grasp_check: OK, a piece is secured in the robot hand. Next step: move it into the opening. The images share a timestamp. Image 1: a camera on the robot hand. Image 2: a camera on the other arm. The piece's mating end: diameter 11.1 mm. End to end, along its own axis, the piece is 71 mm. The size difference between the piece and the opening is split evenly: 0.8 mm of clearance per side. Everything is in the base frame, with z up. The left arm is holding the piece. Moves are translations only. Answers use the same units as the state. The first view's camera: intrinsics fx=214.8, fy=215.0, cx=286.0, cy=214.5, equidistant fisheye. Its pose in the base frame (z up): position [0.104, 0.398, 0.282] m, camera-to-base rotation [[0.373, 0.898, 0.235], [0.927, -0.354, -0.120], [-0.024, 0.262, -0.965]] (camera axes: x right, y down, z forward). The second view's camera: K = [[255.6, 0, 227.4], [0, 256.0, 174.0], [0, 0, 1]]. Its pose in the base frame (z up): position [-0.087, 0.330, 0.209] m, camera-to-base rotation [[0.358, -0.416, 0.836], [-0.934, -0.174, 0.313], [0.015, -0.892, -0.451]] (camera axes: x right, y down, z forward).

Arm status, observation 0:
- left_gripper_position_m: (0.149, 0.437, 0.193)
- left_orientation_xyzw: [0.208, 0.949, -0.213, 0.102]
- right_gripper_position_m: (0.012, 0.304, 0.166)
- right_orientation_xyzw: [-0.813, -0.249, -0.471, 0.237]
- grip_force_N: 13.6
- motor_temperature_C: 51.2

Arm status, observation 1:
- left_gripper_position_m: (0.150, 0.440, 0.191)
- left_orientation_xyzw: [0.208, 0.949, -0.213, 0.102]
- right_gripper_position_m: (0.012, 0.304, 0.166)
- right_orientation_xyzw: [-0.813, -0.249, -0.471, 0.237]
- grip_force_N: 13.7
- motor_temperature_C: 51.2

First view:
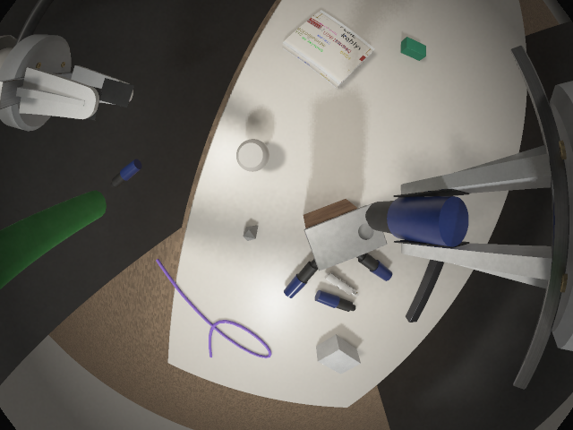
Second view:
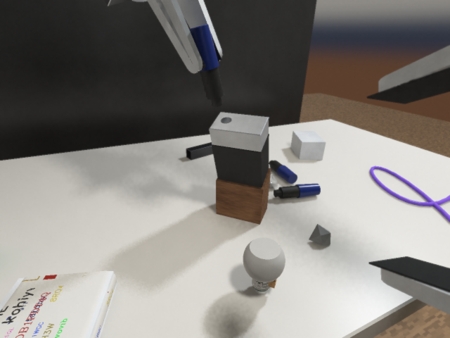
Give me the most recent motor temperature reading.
51.2 C
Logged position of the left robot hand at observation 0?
(0.149, 0.437, 0.193)
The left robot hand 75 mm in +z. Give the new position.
(0.150, 0.440, 0.266)
